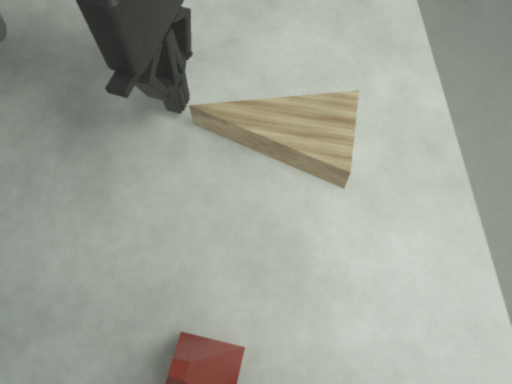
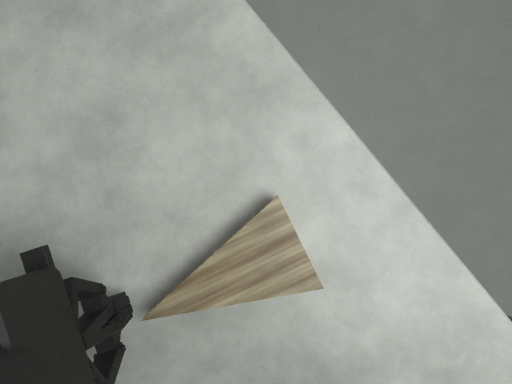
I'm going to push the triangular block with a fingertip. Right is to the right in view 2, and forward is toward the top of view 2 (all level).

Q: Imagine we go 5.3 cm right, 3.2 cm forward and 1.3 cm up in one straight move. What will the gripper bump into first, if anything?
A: The triangular block
